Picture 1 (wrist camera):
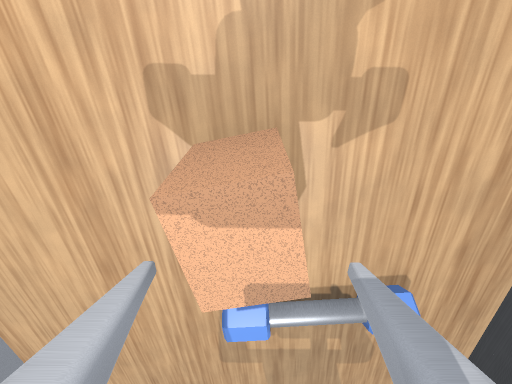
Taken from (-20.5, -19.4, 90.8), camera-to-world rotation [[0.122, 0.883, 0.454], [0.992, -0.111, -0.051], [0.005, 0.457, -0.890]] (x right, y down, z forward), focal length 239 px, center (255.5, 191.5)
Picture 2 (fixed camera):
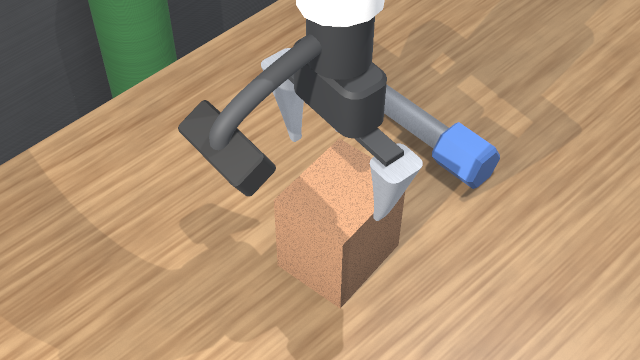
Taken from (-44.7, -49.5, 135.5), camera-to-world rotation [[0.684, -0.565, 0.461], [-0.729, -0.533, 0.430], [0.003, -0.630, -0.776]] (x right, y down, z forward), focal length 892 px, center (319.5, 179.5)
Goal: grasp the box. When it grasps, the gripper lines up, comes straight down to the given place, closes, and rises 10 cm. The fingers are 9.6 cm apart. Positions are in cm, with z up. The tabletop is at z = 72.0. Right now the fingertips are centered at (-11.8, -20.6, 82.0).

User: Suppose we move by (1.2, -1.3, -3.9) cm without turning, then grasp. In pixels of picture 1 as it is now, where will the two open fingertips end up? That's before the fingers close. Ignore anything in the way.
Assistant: (164, 239) and (308, 240)

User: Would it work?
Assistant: Yes.

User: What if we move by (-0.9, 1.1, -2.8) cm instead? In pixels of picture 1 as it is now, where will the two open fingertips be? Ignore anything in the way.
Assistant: (185, 217) and (351, 219)

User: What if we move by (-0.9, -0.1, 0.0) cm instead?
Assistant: (148, 252) and (348, 253)

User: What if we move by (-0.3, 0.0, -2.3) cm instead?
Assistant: (168, 234) and (334, 235)

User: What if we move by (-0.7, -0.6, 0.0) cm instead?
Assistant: (137, 256) and (335, 258)
